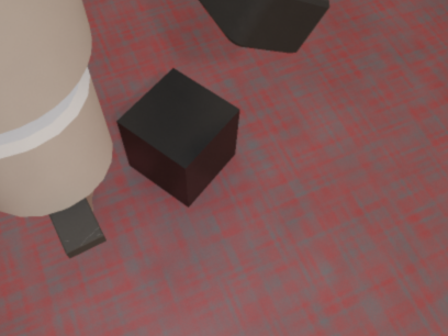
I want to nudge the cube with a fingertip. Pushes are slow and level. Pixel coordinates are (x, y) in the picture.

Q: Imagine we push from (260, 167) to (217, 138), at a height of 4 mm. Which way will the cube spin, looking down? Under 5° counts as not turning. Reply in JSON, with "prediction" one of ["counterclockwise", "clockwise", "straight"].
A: {"prediction": "counterclockwise"}

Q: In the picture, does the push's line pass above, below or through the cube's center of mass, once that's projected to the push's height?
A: Above it

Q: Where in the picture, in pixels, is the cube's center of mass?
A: (181, 139)
